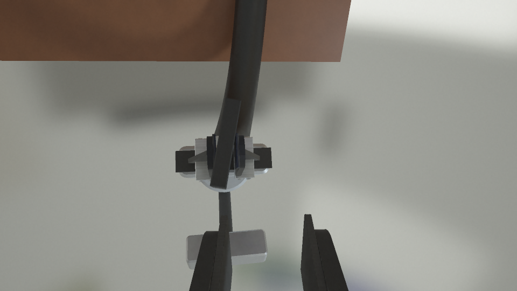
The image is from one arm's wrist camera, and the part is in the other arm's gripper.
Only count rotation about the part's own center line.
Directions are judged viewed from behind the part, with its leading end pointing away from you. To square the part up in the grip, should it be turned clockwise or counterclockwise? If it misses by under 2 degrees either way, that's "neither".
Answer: clockwise
